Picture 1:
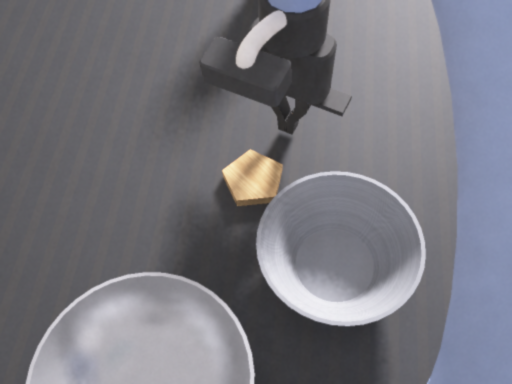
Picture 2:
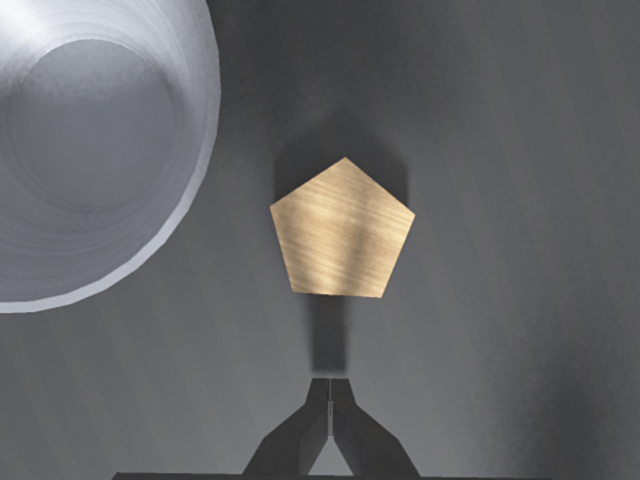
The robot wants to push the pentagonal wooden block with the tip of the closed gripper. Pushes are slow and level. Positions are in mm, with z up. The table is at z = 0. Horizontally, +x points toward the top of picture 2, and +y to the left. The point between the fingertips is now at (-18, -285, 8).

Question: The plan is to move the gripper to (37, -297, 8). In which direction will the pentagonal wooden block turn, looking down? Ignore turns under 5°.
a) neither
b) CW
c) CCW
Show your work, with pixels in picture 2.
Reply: The push goes from (330, 394) to (356, 275).
In picture 2, it goes mostly up.
The center of mass is at (340, 233).
The push's line passes right of the center of mass.
Pushing up, right of the center of mass, turns it counterclockwise.
Answer: c

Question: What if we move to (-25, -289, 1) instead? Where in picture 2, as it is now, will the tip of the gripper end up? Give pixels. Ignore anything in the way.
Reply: (338, 401)

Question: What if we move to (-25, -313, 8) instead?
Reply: (390, 410)

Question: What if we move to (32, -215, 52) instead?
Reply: (119, 312)
